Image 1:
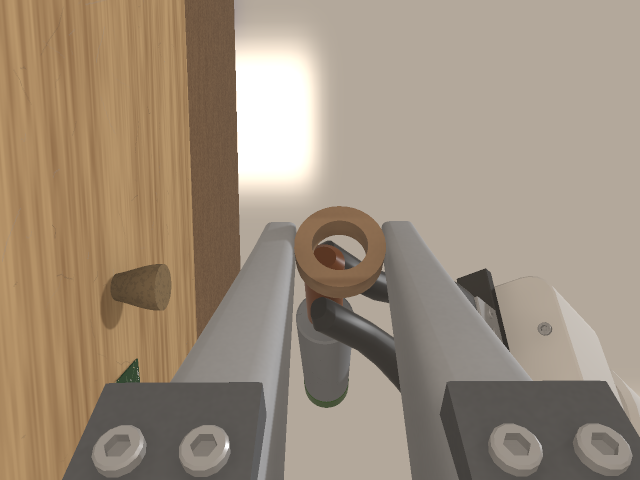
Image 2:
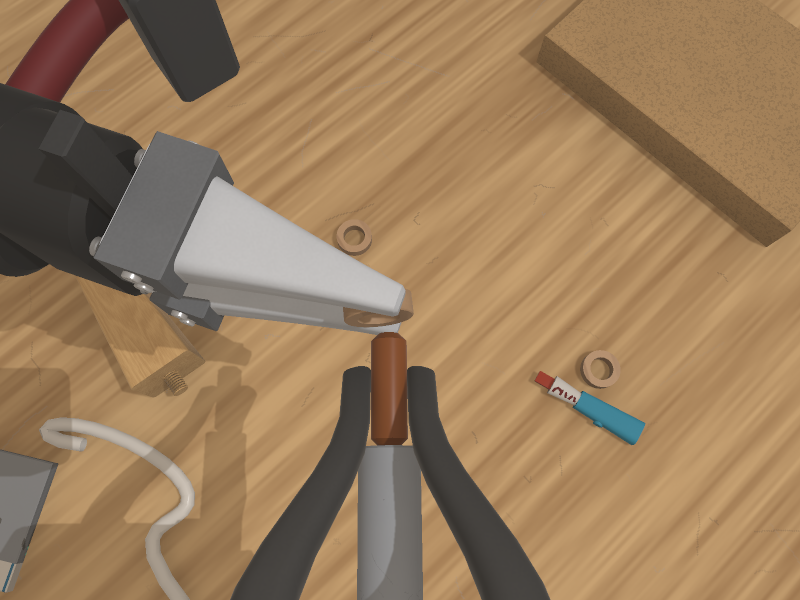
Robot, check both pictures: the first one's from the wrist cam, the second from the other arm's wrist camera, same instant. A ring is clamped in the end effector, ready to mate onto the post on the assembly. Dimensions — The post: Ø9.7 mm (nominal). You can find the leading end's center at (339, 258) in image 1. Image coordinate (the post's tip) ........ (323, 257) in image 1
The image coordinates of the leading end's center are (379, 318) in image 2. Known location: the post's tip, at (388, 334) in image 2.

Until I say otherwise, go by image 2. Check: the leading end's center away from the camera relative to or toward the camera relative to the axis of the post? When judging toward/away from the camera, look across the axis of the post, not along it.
Toward
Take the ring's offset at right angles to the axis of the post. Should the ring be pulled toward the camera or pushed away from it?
pushed
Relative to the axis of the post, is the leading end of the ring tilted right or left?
Right
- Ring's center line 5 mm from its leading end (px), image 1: (339, 247)
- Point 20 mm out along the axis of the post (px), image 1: (322, 200)
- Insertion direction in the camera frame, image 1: [0.02, 0.57, 0.82]
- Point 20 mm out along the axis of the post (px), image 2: (388, 264)
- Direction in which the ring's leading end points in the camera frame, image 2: [0.11, 0.96, -0.27]
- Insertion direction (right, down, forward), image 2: [0.01, 0.96, -0.27]
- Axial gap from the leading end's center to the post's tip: 3.5 mm
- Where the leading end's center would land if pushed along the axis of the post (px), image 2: (379, 331)
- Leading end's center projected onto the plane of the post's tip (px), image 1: (339, 266)
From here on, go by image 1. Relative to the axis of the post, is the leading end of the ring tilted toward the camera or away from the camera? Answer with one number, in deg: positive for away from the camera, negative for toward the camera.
+6
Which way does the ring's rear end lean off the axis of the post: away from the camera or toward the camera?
Toward
